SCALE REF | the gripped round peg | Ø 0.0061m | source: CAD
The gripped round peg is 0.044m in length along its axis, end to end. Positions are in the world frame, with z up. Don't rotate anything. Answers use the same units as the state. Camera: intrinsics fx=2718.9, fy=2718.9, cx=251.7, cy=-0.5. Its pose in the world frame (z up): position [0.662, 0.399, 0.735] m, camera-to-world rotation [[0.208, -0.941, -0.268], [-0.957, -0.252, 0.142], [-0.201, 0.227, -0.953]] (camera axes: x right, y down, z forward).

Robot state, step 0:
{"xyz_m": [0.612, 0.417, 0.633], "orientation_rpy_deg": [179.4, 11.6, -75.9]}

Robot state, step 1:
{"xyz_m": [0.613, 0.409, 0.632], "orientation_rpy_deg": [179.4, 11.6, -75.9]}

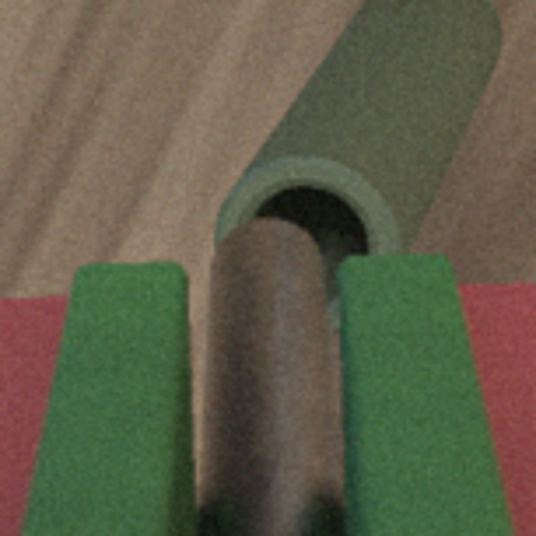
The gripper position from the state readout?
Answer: [0.613, 0.409, 0.632]
